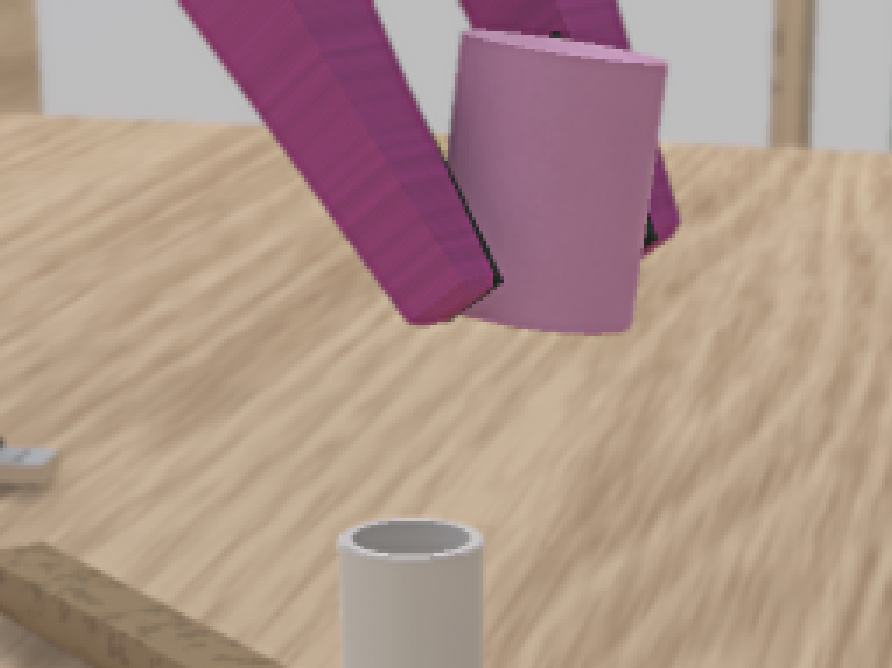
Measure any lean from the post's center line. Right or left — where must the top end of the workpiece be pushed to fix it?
It must be pushed to the left.
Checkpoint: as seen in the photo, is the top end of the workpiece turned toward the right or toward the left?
right
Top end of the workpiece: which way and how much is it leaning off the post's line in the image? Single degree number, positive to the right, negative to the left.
7.2°
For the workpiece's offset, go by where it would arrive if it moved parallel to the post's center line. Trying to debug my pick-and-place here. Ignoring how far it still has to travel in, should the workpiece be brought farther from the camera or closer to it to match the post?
Farther
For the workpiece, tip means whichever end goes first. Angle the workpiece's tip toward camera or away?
away
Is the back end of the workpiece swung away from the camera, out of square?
Yes
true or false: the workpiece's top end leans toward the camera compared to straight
false
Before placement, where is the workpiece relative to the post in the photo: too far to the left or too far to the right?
It's too far to the right.
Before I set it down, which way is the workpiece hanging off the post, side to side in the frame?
Right
